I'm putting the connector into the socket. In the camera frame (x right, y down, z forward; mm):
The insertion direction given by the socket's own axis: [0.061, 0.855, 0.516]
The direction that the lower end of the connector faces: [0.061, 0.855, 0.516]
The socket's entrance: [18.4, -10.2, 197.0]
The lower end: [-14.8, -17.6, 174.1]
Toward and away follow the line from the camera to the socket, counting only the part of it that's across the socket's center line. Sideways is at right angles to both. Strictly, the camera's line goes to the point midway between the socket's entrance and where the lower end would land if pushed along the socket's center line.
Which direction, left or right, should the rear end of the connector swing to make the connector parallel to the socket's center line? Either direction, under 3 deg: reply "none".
none

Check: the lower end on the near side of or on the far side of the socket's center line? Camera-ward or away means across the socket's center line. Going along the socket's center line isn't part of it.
near side

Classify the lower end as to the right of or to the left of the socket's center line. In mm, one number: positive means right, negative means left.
-32.3

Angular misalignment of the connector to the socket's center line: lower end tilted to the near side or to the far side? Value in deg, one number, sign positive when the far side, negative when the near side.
0
